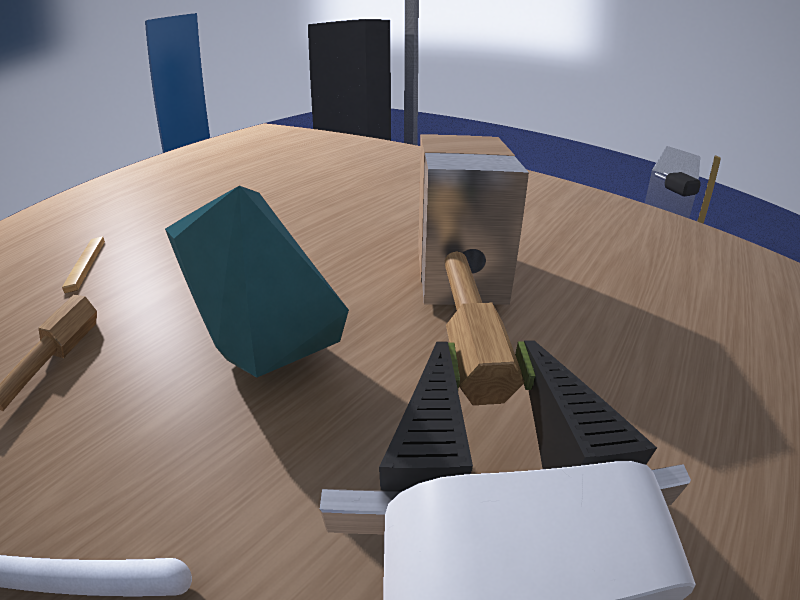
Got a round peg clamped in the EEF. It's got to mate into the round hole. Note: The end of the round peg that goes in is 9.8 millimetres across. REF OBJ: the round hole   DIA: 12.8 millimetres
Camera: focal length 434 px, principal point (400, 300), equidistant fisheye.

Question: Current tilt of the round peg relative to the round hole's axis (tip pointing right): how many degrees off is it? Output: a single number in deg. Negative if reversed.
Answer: -3
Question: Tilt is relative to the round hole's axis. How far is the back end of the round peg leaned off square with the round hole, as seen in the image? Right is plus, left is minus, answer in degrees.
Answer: 3°
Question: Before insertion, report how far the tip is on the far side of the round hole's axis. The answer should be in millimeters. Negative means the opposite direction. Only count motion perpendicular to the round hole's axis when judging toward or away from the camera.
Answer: -4.8
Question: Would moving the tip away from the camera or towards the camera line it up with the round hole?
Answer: Away
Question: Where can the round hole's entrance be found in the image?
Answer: (471, 261)
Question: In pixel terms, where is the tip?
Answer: (455, 261)
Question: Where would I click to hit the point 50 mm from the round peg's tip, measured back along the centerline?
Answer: (478, 334)
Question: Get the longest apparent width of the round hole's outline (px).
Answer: 28 px
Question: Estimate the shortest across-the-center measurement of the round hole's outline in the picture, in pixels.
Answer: 24 px
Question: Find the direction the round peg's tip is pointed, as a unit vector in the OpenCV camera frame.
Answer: [-0.05, -0.56, 0.82]
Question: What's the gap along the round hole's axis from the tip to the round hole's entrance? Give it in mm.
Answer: 4.9 mm
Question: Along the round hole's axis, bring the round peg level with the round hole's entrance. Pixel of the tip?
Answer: (454, 256)
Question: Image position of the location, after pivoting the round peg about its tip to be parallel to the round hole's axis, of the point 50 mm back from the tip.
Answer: (471, 334)
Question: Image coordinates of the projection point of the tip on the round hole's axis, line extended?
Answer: (473, 266)
